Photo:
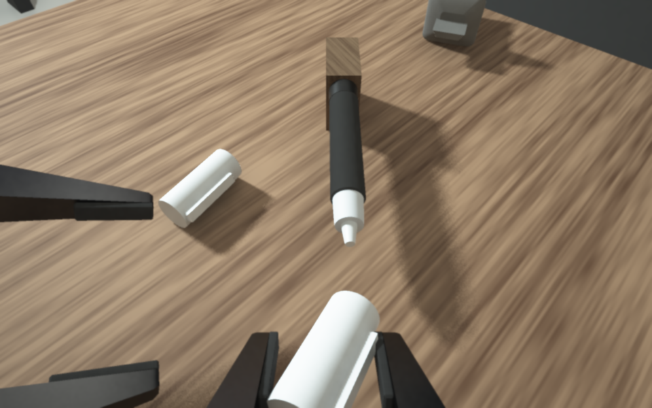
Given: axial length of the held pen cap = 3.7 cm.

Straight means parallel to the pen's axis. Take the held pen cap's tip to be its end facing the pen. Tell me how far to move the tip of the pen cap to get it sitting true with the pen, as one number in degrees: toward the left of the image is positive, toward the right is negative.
24°
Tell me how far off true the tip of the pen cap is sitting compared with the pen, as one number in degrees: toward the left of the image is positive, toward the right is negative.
-24°
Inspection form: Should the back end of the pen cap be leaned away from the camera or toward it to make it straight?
The back end should be leaned 19° away from the camera.
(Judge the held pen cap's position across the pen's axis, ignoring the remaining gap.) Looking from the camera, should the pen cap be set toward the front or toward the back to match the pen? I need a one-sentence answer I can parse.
It should be set toward the back.
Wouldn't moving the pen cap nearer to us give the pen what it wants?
No
